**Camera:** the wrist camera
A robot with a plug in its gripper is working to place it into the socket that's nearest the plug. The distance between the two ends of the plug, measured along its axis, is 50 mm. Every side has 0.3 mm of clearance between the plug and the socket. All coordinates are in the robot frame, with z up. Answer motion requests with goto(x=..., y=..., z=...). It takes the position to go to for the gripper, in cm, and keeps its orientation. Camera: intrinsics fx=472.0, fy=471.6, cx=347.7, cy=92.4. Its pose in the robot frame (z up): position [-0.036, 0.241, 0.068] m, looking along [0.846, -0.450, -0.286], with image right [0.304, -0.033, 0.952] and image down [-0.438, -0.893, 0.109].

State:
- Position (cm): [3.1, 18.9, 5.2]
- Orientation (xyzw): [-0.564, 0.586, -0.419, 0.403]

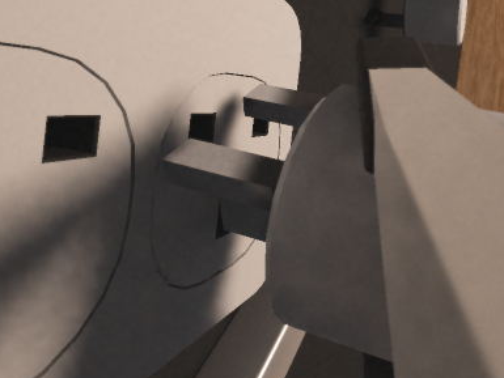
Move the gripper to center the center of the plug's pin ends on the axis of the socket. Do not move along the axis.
goto(x=3.7, y=18.4, z=5.2)

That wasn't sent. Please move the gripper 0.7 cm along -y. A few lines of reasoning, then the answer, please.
Now at [3.1, 18.9, 5.2]
Move by [0.0, -0.7, 0.0]
x: 3.1 + 0.0 = 3.1
y: 18.9 - 0.7 = 18.2
z: 5.2 + 0.0 = 5.2
Final answer: goto(x=3.1, y=18.2, z=5.2)
